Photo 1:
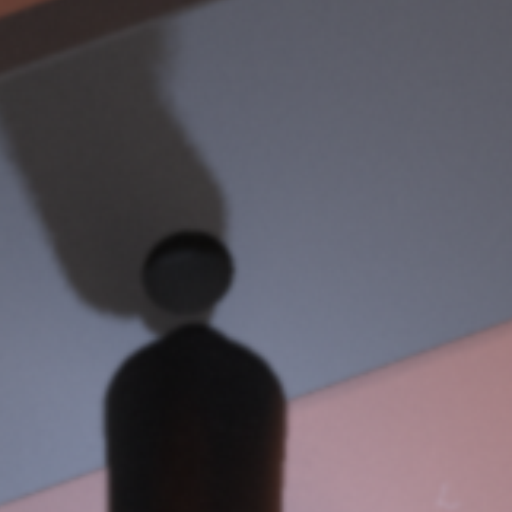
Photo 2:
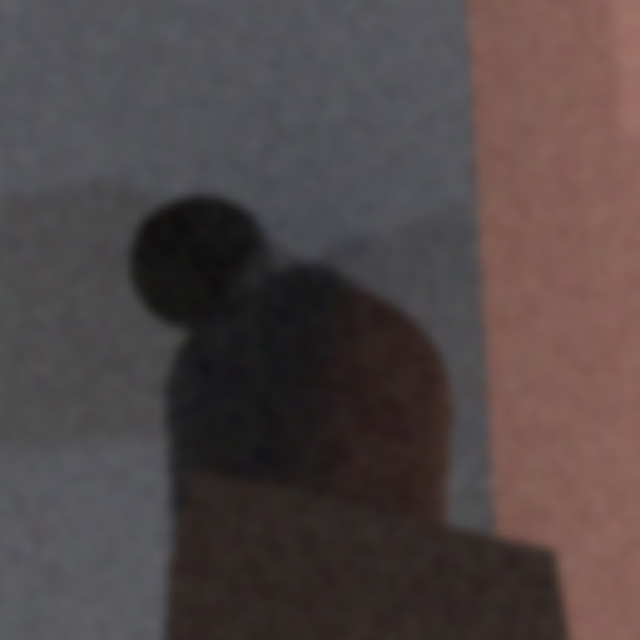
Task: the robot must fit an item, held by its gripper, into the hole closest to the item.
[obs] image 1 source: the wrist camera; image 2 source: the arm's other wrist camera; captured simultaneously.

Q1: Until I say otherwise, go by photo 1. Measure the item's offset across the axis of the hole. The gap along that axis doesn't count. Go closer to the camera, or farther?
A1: Closer.
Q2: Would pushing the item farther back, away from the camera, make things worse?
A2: Yes
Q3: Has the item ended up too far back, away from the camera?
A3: Yes
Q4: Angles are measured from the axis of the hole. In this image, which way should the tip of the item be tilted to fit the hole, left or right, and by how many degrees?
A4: Left, 10 degrees
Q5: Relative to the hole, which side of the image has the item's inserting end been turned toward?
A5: Right
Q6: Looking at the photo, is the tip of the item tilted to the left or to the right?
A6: To the right.
